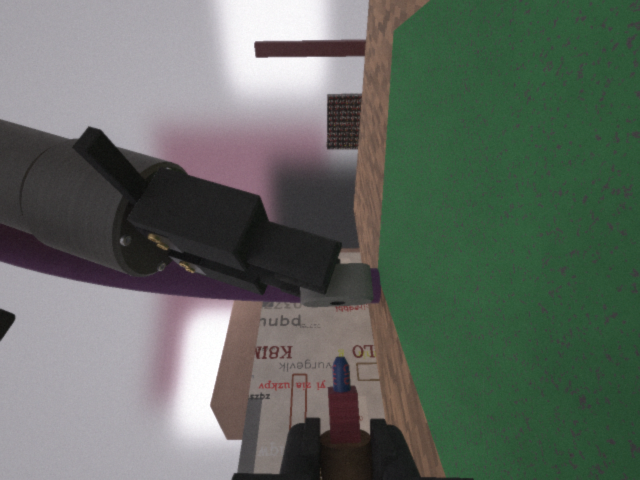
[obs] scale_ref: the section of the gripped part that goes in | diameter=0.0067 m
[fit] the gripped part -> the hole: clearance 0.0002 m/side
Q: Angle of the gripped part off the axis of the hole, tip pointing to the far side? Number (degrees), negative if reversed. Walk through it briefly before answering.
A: If it were straight, the gripped part would be seen about 85° from end-on
It's seen about 101° from end-on
Its rear end leans 101 - 85 = 16° to the far side, so its tip points to the near side
So: -16

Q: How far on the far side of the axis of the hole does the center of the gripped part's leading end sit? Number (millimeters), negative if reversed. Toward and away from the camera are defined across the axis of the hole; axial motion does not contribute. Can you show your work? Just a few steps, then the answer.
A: Tip at [340, 357], hole at [337, 303]
Gap along the axis ≈ 23.9 mm
Pushed straight in, it lands at [336, 296]
Its miss has a component of 6.6 px to the near side
Scale that way ≈ 0.56 px/mm
Offset = 6.6 / 0.56 = 11.8 mm
So: -11.8

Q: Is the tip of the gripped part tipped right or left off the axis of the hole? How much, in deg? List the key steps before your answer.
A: Tip at [340, 357]
30 mm back along its center line: [345, 441]
If it were straight, that would be at [346, 447]
The difference has a component of 0.6 px left
At about 2.77 px/mm, that's 0.6 / 2.77 = 0.2 mm
Its rear end leans asin(0.2 / 30) = 0° that way
So: 0°

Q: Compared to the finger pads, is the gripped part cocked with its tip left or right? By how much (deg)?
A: Left, 3°

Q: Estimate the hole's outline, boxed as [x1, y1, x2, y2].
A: [329, 301, 345, 305]

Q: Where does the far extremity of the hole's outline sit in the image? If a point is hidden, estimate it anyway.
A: [337, 305]

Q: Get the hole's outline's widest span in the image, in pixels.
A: 16 px

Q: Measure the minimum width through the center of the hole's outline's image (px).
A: 4 px

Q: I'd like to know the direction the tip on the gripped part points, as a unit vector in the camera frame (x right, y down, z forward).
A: [-0.05, -0.99, 0.16]

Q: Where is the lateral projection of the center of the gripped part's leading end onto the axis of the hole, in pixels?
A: [341, 359]
